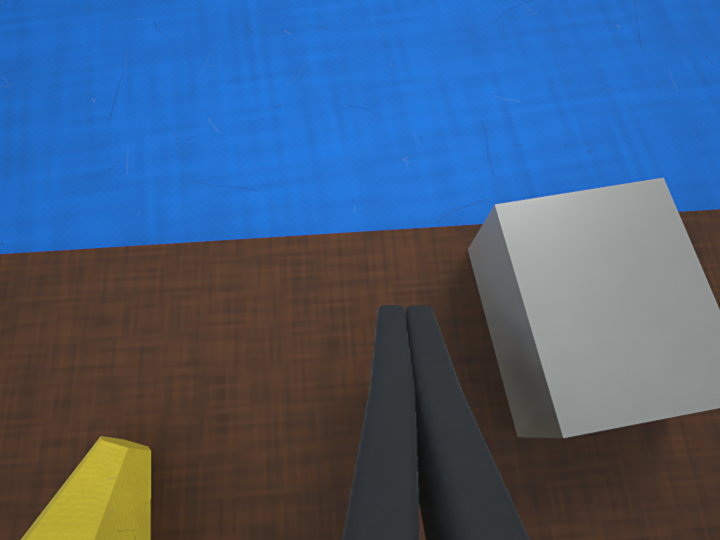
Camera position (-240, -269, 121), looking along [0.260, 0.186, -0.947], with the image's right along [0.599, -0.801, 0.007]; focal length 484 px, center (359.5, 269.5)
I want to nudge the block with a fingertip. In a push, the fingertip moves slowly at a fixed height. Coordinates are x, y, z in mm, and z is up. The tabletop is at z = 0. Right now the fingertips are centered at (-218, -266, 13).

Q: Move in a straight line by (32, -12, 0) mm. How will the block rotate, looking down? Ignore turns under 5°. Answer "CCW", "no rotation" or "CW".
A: CW

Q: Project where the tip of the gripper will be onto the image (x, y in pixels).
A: (522, 263)

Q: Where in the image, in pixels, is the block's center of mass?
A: (588, 311)

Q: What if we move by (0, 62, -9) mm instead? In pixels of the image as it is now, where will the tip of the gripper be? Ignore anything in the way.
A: (209, 209)

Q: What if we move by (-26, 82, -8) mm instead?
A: (79, 234)
